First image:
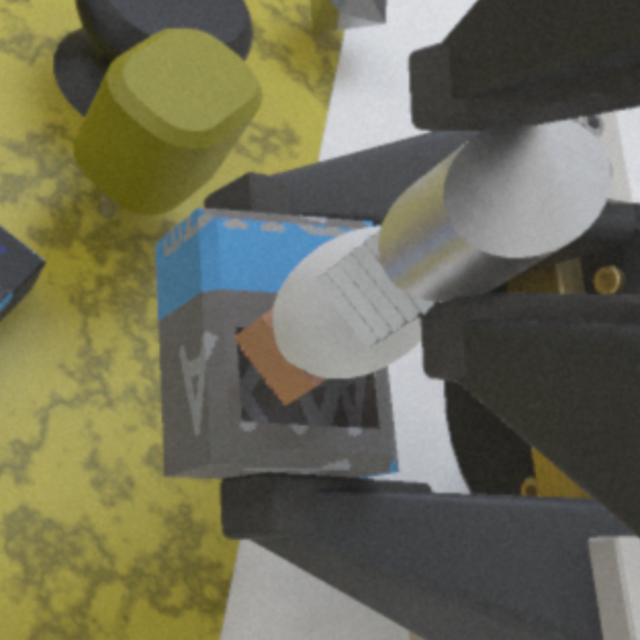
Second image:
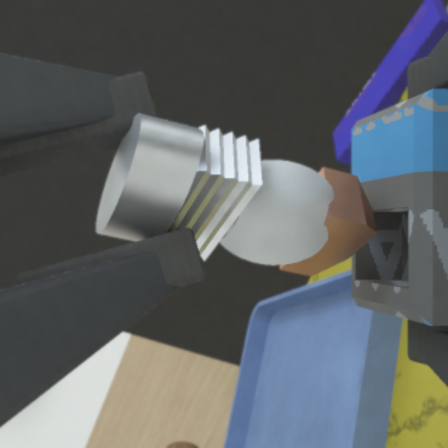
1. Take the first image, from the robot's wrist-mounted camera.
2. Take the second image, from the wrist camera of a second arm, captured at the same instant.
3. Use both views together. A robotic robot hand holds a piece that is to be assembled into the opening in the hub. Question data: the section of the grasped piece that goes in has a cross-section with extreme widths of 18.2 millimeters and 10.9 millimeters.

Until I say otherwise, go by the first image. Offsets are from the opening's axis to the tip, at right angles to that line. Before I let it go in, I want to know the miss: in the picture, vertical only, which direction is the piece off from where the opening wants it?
Up
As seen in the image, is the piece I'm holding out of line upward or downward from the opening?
upward
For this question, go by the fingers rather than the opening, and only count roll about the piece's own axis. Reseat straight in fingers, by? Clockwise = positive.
+24°
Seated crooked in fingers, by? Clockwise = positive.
-24°
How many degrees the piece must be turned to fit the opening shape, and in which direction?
34° clockwise
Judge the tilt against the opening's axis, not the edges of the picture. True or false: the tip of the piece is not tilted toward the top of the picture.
True
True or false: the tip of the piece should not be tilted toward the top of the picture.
False
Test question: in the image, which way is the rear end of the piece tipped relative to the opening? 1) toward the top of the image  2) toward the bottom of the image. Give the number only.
1
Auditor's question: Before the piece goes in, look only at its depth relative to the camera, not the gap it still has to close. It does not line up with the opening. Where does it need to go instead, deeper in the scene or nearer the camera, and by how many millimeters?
Deeper in the scene, 3.6 mm
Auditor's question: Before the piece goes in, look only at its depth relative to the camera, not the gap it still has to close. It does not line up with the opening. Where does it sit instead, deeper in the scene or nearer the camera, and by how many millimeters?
Nearer the camera, 3.6 mm
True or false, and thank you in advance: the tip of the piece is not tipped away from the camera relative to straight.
True
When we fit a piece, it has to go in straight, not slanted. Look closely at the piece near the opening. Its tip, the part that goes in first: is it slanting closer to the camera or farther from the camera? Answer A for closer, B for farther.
A
